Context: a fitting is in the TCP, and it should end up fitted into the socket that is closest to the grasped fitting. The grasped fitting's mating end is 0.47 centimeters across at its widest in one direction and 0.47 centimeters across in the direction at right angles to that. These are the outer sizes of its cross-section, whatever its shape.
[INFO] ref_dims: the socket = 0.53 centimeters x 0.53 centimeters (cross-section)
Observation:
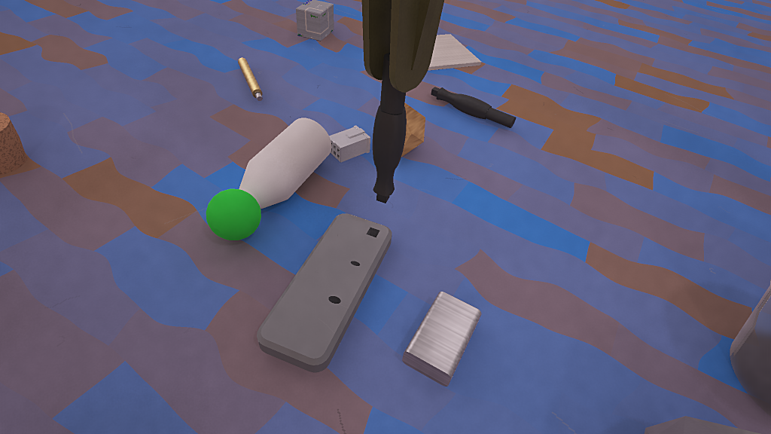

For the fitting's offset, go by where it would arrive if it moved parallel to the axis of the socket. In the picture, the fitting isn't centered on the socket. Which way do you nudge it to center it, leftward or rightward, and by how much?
Leftward, 3.2 mm

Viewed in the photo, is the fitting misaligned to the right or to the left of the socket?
Right
